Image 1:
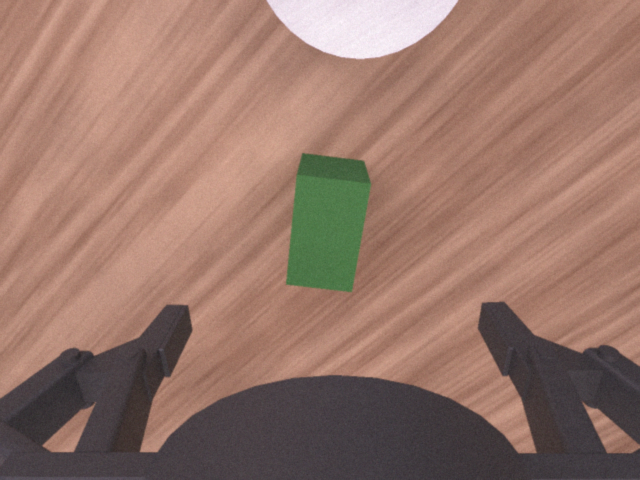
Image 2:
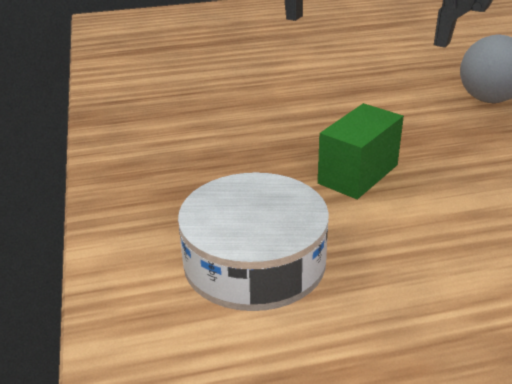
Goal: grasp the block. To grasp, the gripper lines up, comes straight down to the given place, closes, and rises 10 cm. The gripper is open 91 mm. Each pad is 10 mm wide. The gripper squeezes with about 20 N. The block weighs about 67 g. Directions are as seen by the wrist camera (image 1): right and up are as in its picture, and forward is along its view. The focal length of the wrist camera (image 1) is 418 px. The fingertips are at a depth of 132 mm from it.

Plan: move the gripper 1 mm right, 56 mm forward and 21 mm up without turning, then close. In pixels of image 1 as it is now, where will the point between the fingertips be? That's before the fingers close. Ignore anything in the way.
[331, 247]

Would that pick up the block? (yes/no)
no
